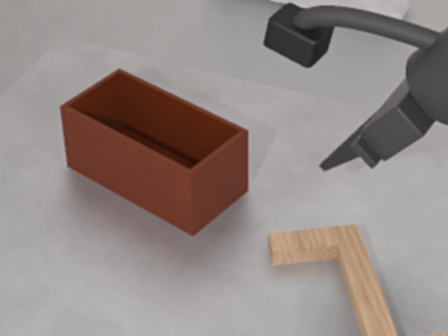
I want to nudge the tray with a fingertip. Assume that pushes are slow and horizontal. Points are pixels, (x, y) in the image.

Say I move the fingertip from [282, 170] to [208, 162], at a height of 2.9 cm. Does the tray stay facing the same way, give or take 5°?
Yes.
